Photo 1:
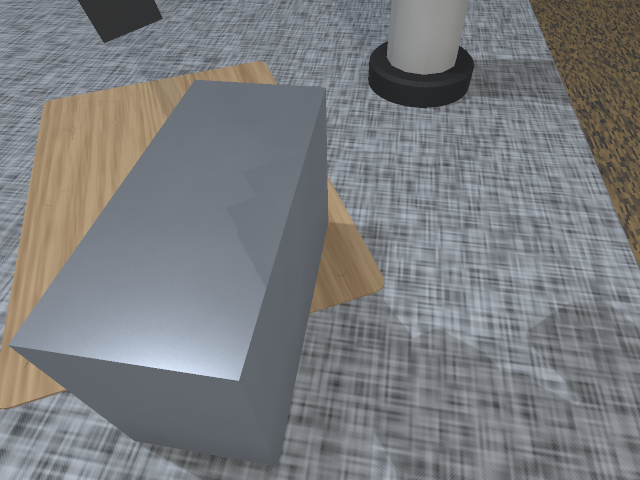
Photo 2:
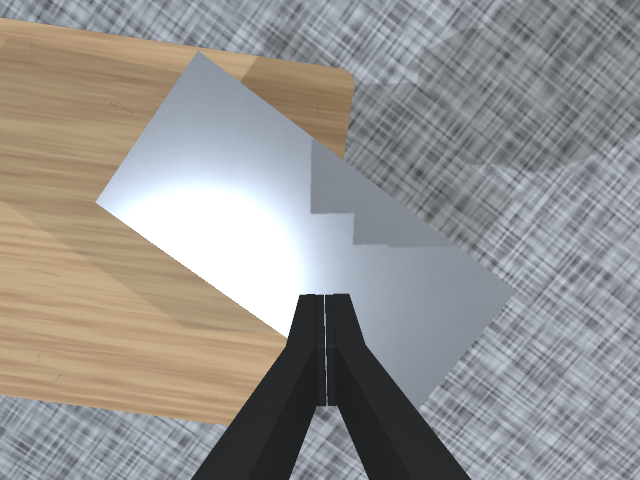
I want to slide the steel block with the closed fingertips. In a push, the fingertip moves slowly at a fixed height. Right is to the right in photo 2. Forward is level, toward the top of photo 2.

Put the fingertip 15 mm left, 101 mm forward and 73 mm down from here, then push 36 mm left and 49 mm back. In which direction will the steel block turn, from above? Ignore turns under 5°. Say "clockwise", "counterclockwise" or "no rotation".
counterclockwise
